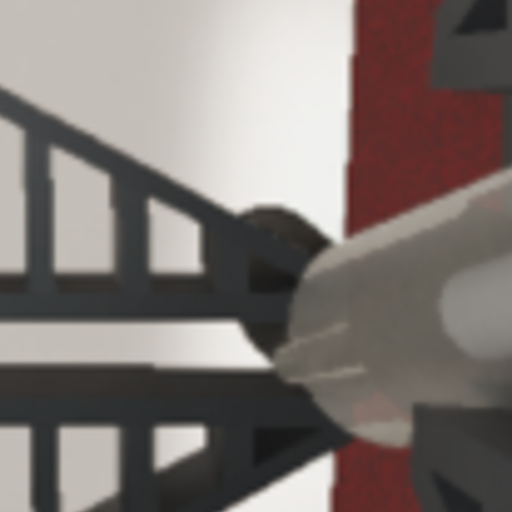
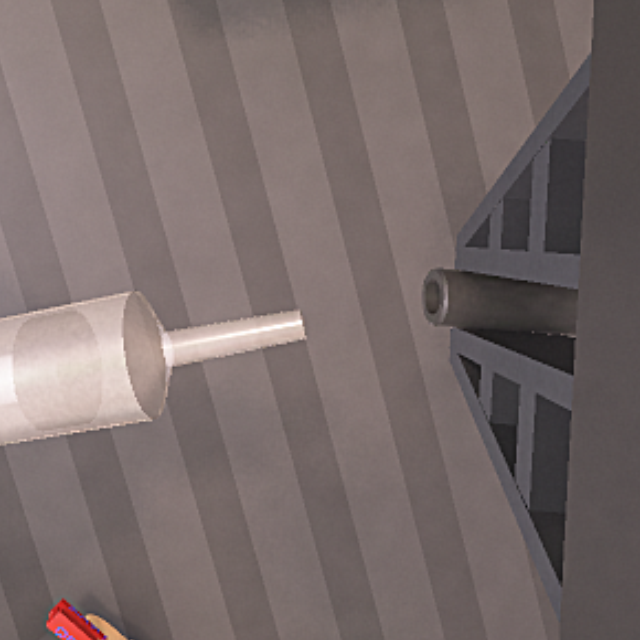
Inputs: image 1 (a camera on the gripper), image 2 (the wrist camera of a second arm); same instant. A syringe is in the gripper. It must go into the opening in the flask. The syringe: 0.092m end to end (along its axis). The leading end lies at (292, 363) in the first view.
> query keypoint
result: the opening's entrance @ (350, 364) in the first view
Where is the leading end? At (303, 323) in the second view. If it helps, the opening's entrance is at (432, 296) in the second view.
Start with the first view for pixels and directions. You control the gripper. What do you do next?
Tilt the syringe's back end 15° left and 17° down in the image, pivoting on its leading end. Shift the syringe 8 mm right and 4 mm down in the image. Then slide it straight in.
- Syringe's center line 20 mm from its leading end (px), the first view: (385, 339)
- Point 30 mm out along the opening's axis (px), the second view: (220, 282)
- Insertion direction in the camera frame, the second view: [0.99, 0.08, 0.07]
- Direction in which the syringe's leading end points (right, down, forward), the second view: [0.96, -0.22, -0.19]
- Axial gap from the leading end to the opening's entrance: 20 mm
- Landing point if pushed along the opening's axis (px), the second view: (457, 333)
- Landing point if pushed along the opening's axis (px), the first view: (271, 326)
